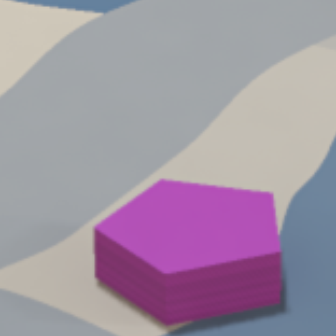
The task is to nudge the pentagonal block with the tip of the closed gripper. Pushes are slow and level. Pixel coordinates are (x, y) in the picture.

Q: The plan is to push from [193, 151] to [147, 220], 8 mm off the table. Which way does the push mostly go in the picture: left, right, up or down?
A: down

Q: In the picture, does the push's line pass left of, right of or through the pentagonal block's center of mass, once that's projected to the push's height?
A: Left of it

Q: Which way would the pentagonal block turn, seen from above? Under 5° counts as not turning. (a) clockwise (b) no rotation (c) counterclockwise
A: c
